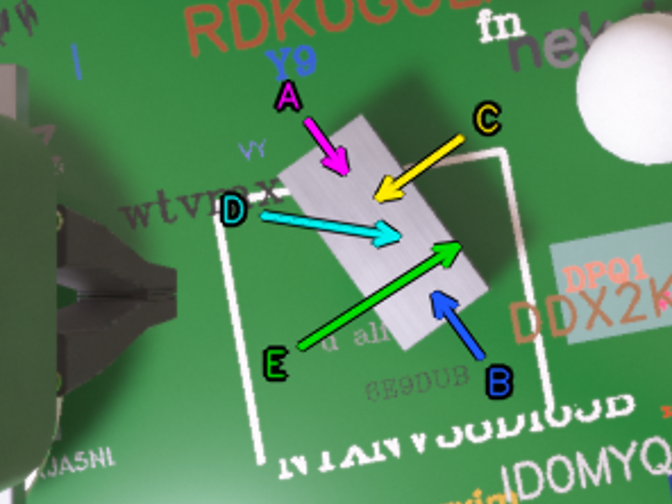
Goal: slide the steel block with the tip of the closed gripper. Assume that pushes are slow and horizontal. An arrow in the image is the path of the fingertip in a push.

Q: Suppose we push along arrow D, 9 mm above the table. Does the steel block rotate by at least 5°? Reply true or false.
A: true
